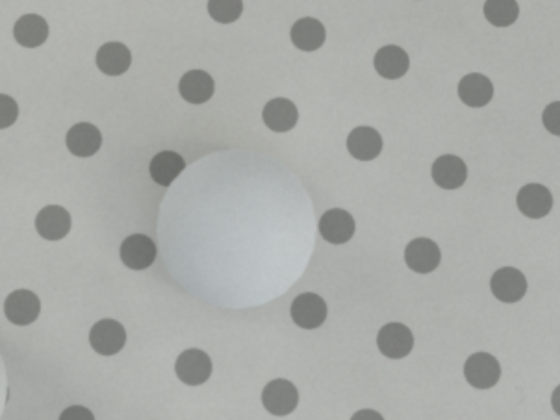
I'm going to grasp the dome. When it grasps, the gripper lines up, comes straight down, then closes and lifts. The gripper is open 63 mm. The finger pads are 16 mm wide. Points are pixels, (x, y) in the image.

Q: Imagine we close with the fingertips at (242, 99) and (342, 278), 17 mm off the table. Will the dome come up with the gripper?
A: No
